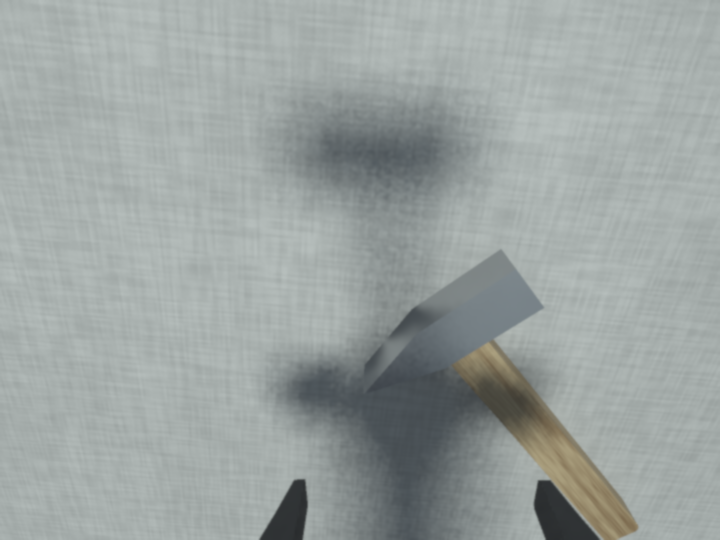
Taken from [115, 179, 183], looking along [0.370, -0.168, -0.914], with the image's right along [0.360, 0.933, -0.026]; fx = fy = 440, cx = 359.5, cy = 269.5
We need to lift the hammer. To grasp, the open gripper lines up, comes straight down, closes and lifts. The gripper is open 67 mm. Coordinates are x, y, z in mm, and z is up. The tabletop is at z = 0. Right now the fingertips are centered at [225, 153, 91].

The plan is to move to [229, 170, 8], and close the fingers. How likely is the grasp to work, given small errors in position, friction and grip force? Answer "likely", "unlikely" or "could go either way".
could go either way
